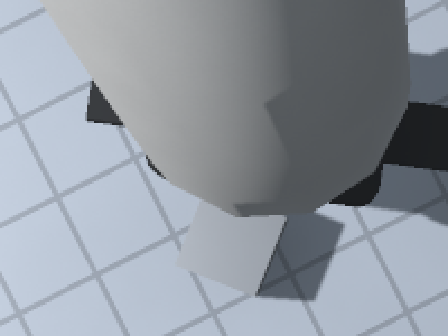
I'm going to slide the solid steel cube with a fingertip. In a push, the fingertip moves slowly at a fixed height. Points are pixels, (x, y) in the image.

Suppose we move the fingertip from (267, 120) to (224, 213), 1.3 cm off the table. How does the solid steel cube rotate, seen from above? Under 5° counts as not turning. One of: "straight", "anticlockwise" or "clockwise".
anticlockwise
